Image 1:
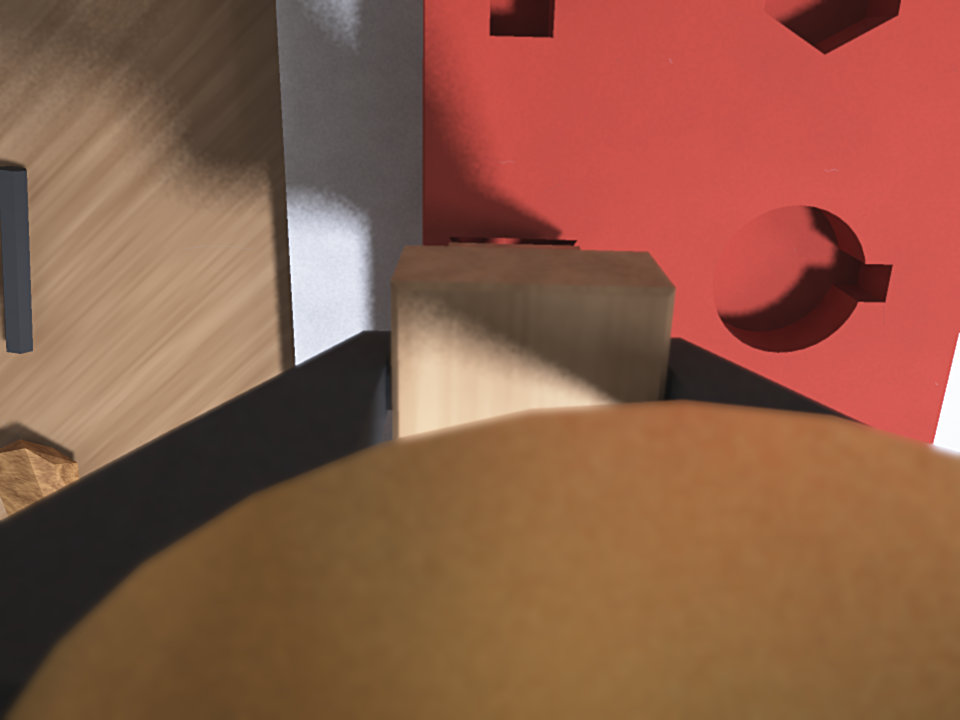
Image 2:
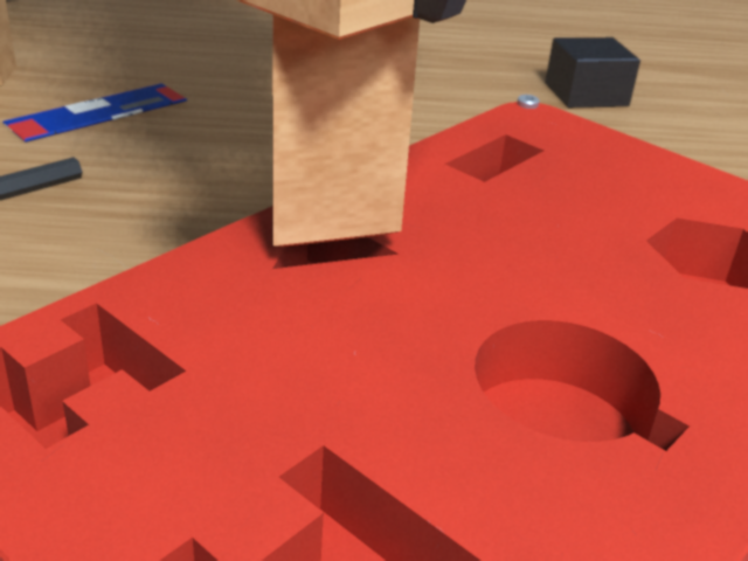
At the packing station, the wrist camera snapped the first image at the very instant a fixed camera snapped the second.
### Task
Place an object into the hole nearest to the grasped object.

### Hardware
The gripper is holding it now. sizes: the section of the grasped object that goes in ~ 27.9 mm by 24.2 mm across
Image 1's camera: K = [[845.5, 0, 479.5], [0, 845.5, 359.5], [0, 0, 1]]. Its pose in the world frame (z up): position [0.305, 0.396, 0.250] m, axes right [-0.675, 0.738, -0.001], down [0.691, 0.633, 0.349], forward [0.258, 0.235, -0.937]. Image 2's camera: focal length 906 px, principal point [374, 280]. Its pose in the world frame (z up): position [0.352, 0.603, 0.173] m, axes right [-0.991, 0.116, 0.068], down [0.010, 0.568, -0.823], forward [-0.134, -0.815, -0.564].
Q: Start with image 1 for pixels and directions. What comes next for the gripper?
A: It's lined up and straight, so push it straight in.
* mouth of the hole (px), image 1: [511, 274]
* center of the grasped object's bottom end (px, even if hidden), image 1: [512, 279]
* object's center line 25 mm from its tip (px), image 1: [516, 313]
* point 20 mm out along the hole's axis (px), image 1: [515, 299]
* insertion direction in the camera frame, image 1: [0.00, -0.35, 0.94]
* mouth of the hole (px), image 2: [327, 241]
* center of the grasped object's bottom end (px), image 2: [328, 223]
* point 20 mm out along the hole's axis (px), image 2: [330, 160]
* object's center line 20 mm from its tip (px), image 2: [331, 140]
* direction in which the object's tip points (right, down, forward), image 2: [-0.06, 0.83, 0.56]
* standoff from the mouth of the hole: 5 mm
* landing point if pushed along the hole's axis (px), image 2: [327, 241]
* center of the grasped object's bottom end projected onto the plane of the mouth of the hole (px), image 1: [512, 274]

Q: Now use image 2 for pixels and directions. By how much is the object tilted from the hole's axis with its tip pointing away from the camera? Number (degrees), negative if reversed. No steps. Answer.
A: 0
